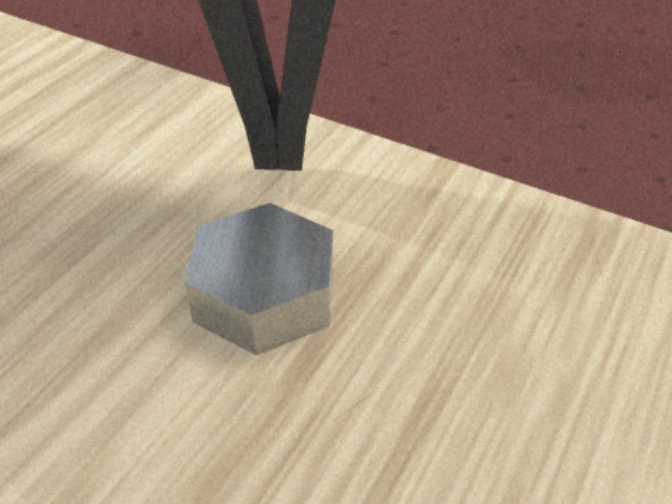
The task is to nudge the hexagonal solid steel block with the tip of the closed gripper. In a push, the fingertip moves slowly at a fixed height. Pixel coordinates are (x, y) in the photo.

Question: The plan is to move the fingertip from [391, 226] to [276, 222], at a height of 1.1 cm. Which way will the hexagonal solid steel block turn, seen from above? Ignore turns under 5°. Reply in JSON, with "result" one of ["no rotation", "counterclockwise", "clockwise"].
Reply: {"result": "counterclockwise"}

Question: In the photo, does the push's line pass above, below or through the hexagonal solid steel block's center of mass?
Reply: Above it

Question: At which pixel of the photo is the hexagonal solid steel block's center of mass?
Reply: [263, 275]
